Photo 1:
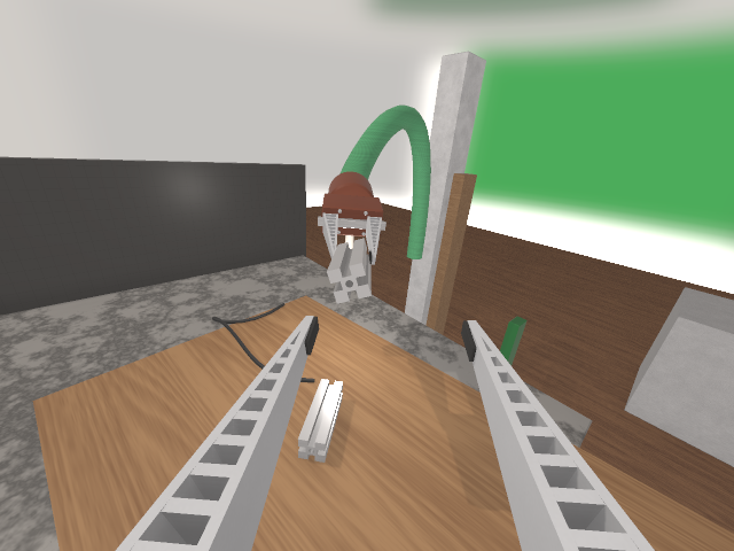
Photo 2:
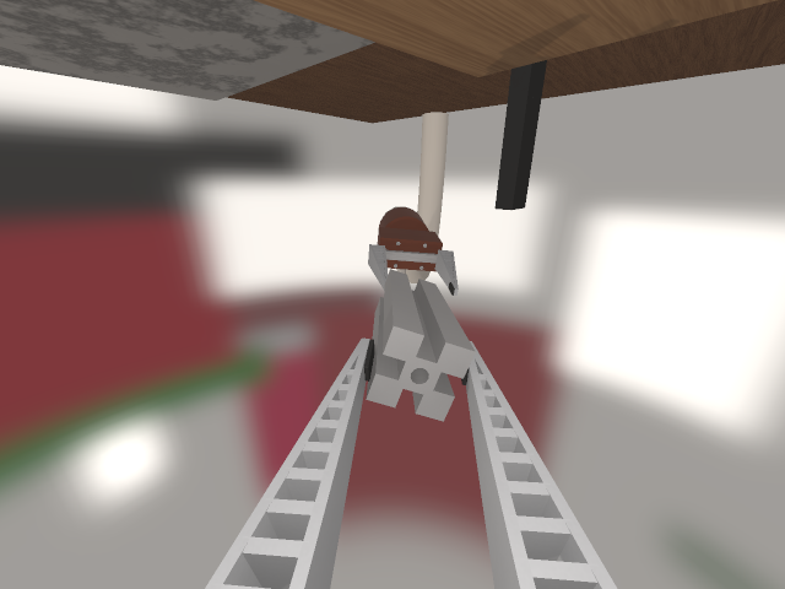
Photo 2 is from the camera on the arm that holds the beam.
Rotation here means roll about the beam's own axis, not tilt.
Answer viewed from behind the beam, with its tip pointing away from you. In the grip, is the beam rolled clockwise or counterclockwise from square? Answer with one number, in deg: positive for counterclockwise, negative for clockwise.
-19
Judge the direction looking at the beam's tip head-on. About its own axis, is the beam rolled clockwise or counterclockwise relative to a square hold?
Counterclockwise
